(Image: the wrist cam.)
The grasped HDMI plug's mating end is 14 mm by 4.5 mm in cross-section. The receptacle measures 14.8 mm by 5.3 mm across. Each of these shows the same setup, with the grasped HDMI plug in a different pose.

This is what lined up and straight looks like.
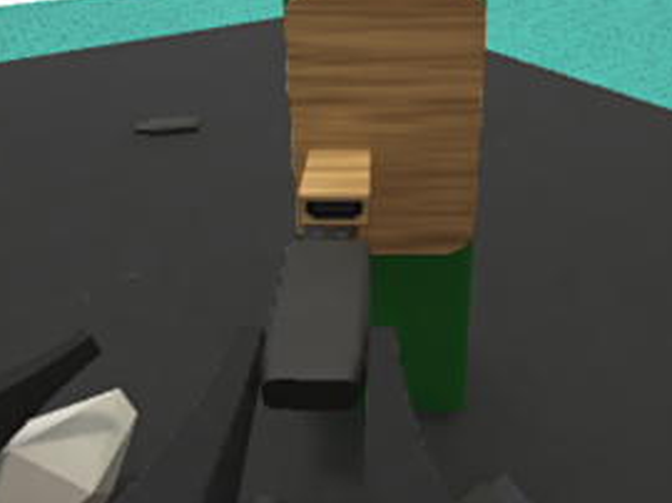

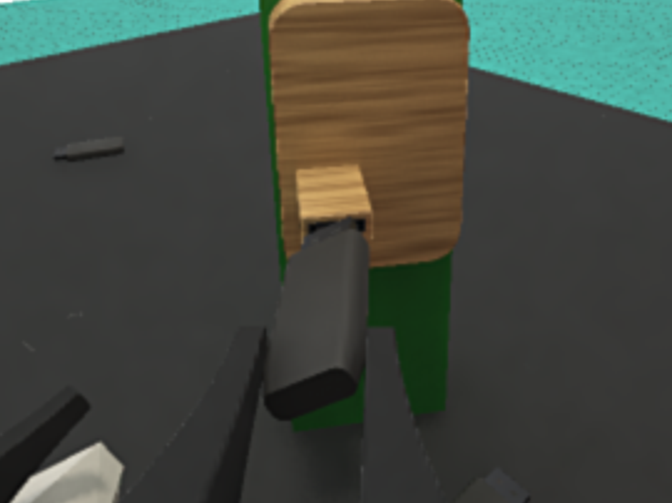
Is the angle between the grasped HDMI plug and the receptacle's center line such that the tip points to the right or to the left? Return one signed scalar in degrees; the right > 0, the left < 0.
9.7

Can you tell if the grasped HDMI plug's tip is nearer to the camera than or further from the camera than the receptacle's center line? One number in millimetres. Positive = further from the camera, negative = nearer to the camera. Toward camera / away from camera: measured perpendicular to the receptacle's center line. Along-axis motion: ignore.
-4

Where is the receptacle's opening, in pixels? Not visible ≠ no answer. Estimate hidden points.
x=337, y=230

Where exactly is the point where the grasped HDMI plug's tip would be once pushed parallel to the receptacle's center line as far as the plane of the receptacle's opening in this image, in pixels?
x=329, y=219

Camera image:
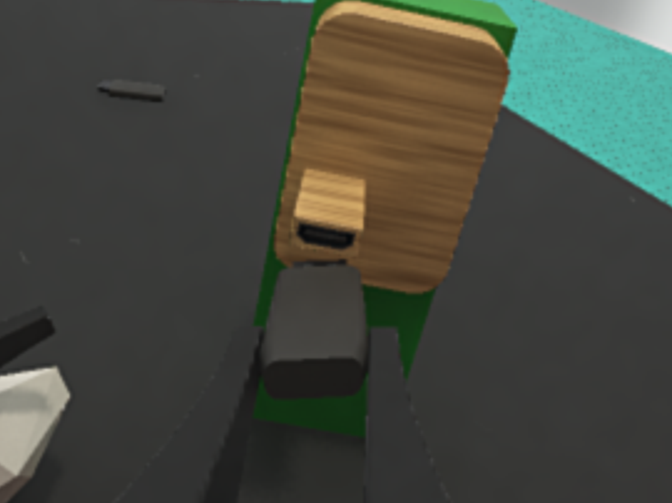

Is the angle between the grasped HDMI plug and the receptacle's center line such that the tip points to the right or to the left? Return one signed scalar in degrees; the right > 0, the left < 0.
-1.9

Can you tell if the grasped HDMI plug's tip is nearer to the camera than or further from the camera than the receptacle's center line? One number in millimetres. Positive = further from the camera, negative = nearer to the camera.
3

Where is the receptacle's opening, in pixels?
x=325, y=237

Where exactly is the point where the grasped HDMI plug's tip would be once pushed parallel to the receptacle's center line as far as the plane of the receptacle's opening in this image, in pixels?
x=323, y=246

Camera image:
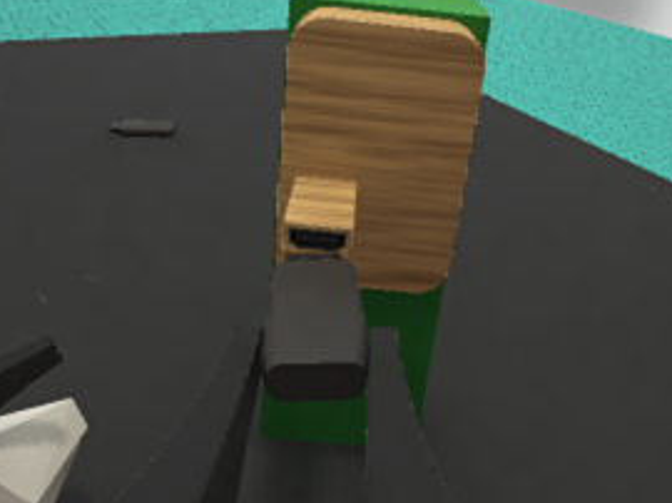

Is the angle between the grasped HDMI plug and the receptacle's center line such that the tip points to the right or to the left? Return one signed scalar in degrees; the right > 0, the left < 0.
-4.6

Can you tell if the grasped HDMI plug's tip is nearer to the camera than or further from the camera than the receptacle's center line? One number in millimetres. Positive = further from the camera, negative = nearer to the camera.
0

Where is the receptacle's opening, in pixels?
x=317, y=240

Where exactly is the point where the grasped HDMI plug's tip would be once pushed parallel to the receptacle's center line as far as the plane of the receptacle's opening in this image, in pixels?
x=317, y=239

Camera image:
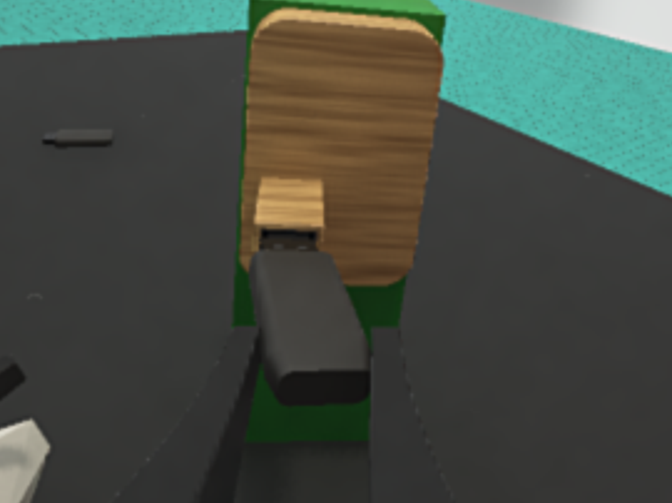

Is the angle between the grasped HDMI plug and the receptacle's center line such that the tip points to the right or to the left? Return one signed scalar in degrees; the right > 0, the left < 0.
-9.5

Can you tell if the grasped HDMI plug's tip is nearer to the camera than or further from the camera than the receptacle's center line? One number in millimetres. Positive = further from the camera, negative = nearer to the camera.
-5

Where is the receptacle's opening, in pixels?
x=288, y=239

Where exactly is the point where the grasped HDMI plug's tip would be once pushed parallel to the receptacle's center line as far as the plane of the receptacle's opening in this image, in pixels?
x=287, y=222

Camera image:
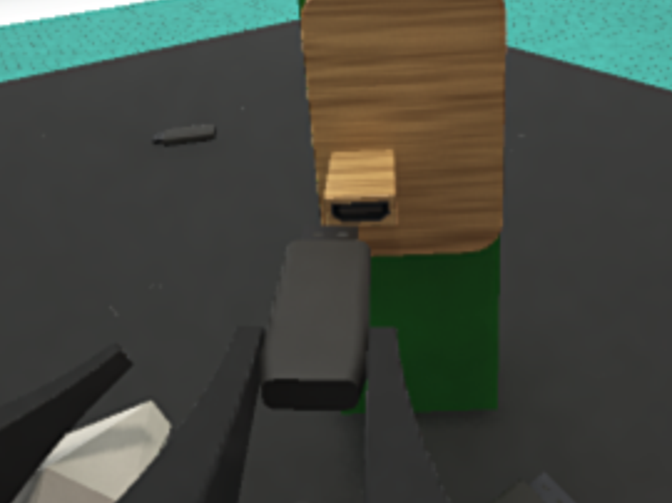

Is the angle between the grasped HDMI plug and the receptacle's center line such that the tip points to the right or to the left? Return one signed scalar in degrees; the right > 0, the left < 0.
0.1

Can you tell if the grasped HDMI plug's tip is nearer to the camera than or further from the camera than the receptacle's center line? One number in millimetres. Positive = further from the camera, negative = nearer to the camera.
1

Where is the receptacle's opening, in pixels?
x=360, y=212

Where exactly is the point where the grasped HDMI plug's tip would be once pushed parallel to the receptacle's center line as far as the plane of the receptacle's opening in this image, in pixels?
x=333, y=214

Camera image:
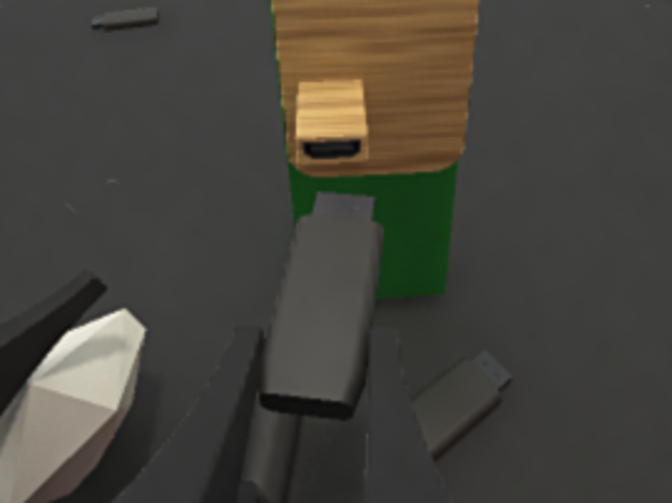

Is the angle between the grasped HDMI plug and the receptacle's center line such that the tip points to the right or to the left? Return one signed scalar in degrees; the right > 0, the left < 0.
10.5

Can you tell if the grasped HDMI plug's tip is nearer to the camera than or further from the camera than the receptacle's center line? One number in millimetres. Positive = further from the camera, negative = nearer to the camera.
1

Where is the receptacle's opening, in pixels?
x=332, y=149

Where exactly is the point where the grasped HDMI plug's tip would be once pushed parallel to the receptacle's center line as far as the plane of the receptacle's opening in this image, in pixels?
x=344, y=152

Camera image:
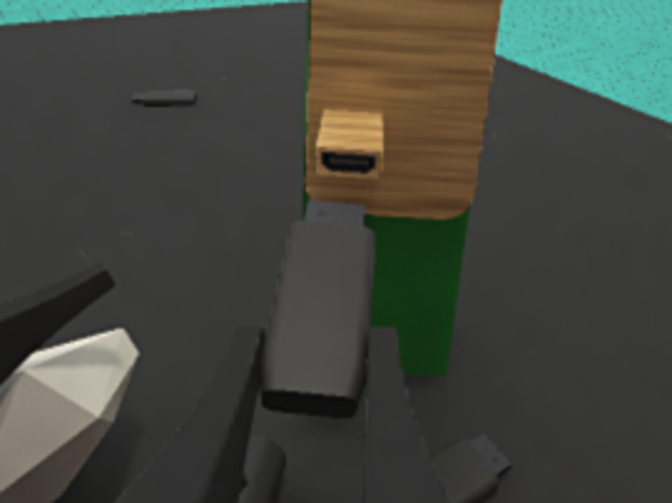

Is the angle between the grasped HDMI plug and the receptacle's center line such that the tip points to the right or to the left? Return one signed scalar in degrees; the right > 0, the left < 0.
0.6

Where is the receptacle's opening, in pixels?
x=348, y=163

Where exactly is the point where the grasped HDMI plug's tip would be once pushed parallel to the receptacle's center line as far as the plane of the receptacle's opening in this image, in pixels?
x=341, y=162
